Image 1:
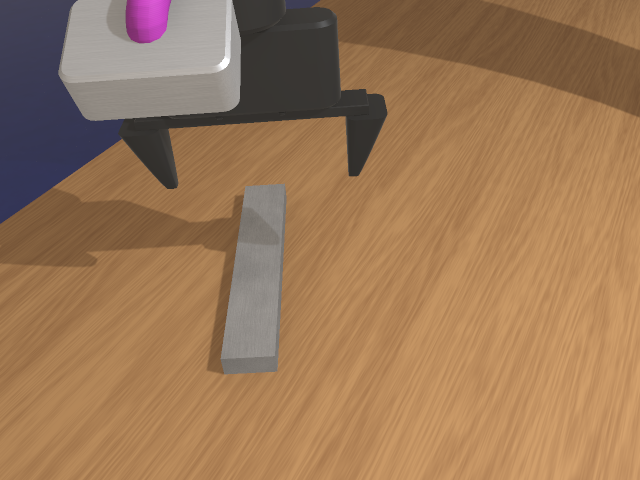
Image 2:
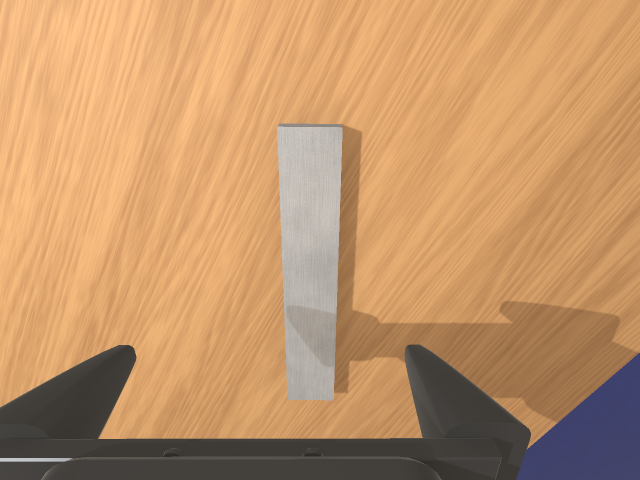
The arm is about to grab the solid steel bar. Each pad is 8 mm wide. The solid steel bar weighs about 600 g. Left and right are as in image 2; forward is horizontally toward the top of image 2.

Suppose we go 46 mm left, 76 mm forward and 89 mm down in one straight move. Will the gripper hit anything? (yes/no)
yes
